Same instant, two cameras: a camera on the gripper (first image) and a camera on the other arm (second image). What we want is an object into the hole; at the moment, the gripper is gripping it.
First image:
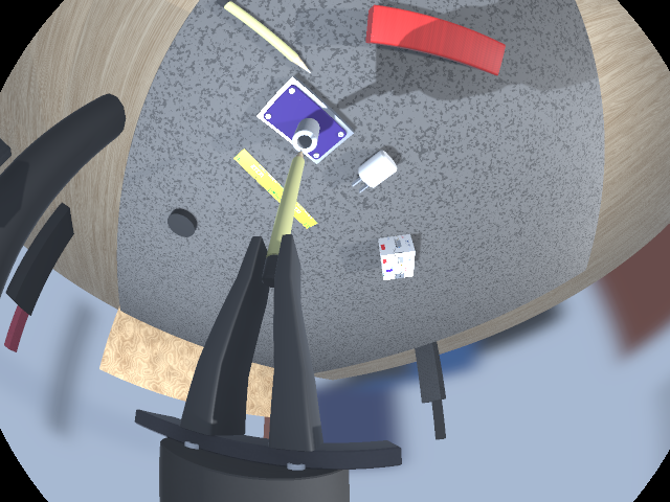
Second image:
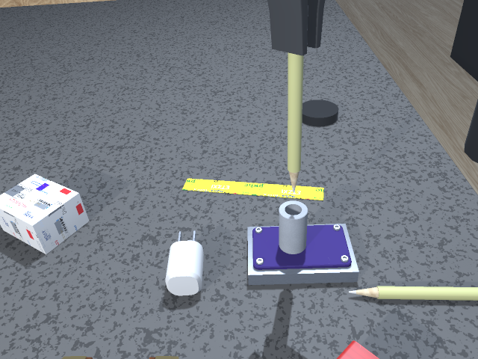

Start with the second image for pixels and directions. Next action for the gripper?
It's lined up and straight, so push it straight in.
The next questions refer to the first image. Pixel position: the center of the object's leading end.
(301, 149)
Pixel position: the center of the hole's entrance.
(304, 141)
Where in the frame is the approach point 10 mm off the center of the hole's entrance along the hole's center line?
(303, 146)
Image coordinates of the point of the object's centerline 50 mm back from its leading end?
(293, 181)
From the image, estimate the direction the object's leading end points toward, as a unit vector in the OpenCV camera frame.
[-0.02, -0.78, 0.62]
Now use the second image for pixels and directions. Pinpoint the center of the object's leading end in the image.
(293, 192)
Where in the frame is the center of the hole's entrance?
(293, 209)
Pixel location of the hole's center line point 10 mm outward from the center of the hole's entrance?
(293, 199)
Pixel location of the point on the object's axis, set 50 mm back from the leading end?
(294, 135)
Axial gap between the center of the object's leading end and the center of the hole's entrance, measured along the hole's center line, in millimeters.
16.8 mm
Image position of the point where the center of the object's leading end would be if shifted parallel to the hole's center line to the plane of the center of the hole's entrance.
(293, 208)
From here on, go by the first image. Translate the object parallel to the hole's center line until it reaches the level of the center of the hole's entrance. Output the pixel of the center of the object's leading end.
(303, 142)
